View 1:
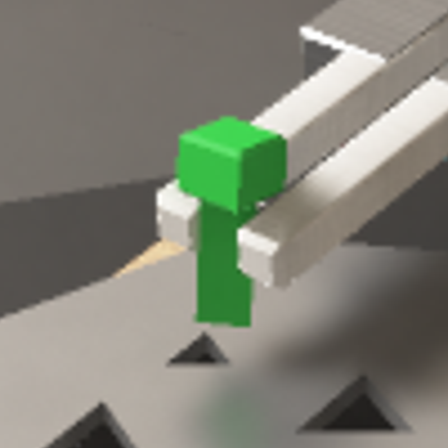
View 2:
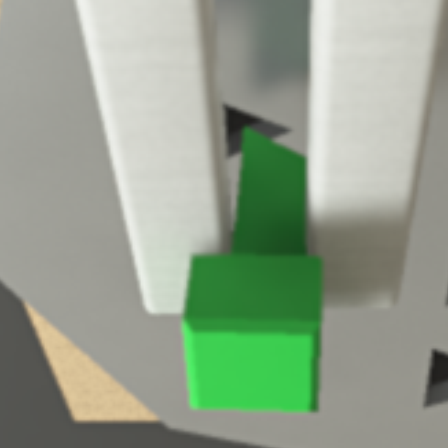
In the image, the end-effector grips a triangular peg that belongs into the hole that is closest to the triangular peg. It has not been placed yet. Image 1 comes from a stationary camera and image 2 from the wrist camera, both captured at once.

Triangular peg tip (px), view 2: (268, 160)
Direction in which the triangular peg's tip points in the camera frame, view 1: [-0.08, 0.84, 0.54]

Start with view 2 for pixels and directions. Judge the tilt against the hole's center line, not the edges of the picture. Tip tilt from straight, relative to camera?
11° away from the camera.

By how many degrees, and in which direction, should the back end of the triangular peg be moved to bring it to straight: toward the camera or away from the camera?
11°, away from the camera
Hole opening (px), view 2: (239, 131)
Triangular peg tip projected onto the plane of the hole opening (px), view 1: (228, 353)

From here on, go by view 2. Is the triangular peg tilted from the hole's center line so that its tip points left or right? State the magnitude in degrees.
1° right

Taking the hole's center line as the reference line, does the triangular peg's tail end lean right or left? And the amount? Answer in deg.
1° left
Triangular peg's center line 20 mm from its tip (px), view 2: (260, 265)

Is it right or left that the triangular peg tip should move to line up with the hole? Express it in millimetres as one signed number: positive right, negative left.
-4

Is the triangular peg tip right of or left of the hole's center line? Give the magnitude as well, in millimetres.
4 mm right
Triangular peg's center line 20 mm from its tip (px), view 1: (229, 219)
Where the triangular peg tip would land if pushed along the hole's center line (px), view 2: (270, 115)
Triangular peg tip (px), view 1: (225, 318)

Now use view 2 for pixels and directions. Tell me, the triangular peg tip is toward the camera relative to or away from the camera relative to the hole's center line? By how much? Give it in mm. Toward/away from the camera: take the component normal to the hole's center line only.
3 mm toward

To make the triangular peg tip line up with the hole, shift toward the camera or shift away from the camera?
Away
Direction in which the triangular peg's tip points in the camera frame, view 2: [0.08, -0.72, 0.69]
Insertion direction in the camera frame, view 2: [0.06, -0.84, 0.54]
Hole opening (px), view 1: (201, 353)
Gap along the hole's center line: 8 mm
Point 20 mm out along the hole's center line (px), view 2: (230, 248)
